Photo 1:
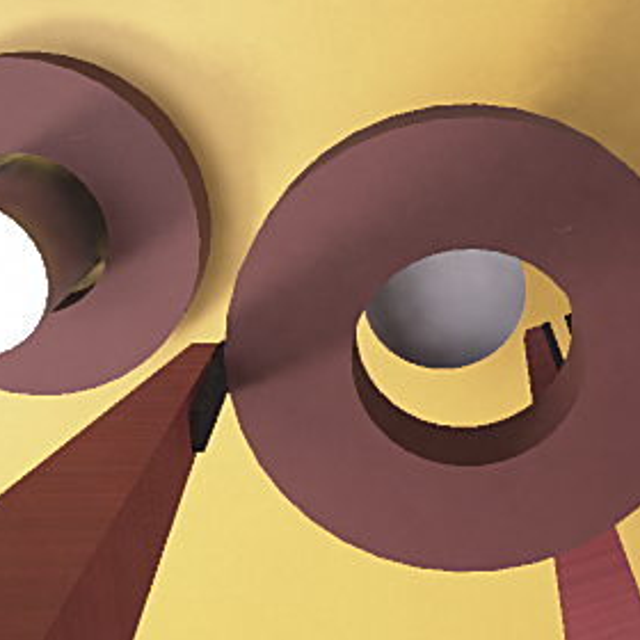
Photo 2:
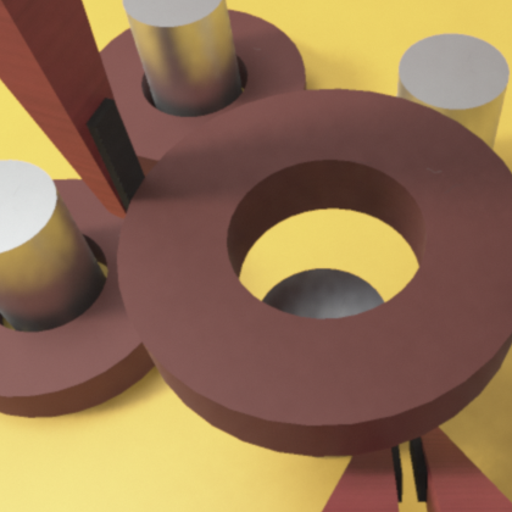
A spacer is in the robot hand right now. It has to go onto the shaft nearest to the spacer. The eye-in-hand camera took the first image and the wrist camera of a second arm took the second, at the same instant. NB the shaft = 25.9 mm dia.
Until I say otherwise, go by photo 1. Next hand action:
Shift the spacer 2 mm left. Then push it straight on.
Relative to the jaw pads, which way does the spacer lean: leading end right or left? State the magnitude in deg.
0°
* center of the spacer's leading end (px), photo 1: (463, 329)
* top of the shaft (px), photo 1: (443, 293)
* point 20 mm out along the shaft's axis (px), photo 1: (449, 340)
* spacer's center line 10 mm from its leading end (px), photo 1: (467, 356)
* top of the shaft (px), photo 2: (321, 323)
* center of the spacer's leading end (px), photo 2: (329, 279)
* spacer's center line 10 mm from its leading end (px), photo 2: (327, 242)
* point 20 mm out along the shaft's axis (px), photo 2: (316, 259)
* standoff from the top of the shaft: 16 mm
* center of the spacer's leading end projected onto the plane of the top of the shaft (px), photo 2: (333, 327)
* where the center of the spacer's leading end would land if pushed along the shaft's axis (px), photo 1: (458, 293)
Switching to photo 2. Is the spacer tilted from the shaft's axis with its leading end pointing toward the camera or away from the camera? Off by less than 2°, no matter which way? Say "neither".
neither
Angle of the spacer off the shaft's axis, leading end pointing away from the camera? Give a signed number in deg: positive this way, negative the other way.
0
